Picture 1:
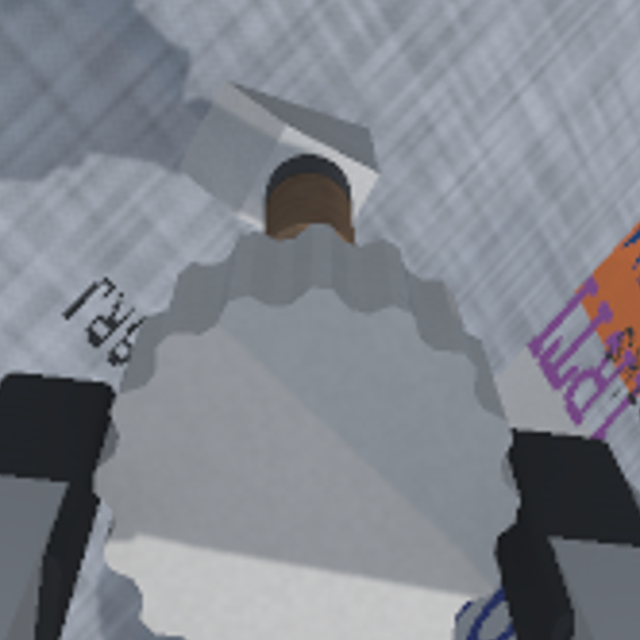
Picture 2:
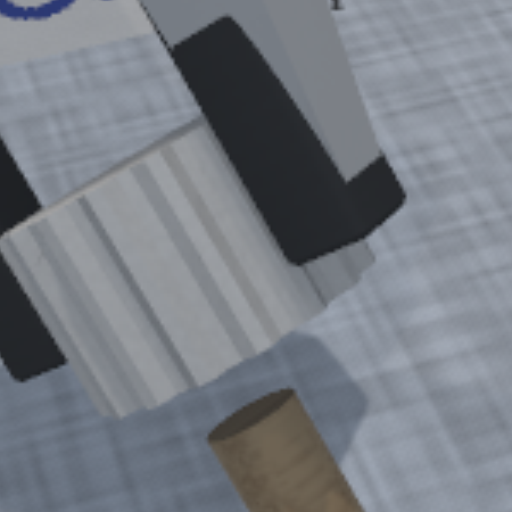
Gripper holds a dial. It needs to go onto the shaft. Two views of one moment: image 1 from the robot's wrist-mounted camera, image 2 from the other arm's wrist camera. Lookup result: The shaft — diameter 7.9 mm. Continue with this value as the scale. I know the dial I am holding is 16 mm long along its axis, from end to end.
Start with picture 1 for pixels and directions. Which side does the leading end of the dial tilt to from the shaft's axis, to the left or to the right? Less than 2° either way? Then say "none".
none

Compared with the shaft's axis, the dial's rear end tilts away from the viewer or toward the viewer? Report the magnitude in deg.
0°

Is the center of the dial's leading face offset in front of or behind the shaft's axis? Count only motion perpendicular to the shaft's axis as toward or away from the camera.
In front

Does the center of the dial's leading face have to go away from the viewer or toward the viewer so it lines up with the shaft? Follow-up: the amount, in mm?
4 mm away
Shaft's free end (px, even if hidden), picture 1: (312, 438)
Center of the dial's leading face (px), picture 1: (307, 404)
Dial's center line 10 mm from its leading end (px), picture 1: (307, 457)
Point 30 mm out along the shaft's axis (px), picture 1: (315, 633)
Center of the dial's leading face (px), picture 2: (237, 333)
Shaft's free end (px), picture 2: (250, 415)
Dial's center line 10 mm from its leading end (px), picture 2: (173, 226)
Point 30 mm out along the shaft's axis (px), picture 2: (52, 78)
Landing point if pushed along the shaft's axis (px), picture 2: (270, 391)
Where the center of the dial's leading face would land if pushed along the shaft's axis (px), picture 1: (307, 378)

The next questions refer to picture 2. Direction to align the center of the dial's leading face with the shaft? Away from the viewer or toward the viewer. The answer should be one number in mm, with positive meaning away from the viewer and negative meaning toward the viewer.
-4

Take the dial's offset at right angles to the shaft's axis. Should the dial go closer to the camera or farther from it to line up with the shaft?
Closer
